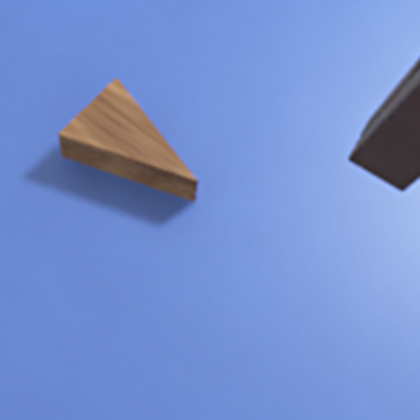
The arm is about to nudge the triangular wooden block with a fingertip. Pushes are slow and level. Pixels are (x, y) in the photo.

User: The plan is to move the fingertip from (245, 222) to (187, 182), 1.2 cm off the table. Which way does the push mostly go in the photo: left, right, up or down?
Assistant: left

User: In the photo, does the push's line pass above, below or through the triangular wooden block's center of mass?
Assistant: Through it

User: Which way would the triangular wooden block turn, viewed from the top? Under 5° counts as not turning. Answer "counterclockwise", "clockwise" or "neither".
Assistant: neither
